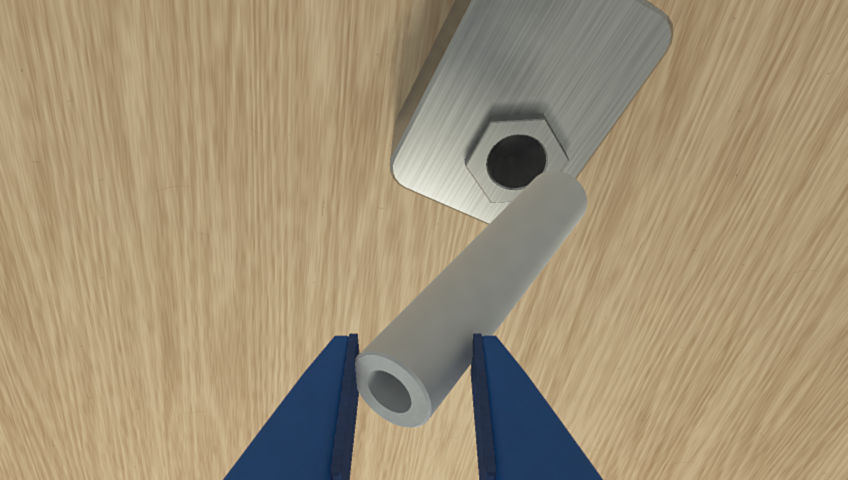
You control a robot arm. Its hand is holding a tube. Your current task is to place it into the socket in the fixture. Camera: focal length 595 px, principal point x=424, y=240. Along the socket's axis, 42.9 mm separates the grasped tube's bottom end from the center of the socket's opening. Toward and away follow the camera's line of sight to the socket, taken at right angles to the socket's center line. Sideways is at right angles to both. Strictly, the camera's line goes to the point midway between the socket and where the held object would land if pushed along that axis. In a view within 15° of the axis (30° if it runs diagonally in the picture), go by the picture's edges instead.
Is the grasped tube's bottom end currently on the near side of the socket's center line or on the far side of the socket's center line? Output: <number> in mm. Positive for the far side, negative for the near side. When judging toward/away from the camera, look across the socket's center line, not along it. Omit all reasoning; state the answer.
-7
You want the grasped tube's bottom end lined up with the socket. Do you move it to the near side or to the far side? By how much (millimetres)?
Far side, 7 mm
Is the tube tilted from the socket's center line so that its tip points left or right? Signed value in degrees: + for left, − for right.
-28
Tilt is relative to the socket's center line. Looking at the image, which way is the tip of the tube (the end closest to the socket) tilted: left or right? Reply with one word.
right
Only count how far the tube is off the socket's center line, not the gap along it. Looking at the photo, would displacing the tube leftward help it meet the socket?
Yes
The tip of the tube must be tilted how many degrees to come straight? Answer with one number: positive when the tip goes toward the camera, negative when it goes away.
+14°
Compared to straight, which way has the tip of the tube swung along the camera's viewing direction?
Away from the camera
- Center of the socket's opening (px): x=517, y=163
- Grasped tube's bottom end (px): x=557, y=198
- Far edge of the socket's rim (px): x=525, y=187
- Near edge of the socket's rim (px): x=508, y=137
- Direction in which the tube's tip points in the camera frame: [0.52, -0.46, 0.72]
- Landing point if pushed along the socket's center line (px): x=534, y=138
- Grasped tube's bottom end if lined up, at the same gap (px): x=535, y=226
